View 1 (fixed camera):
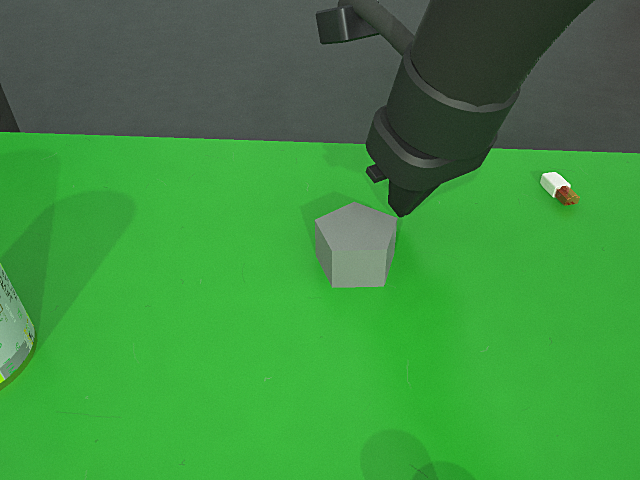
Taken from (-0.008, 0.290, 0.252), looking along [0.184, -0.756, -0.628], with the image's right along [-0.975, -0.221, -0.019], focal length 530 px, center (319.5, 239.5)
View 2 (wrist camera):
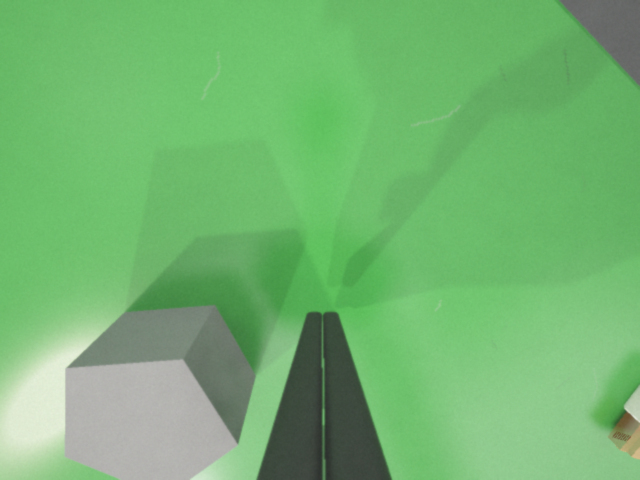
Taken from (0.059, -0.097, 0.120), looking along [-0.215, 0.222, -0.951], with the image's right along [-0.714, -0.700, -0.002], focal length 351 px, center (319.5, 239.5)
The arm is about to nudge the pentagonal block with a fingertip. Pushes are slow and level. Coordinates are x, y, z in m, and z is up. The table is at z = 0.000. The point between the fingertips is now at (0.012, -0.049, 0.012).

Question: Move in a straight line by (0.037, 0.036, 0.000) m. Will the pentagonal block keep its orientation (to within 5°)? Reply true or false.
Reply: false
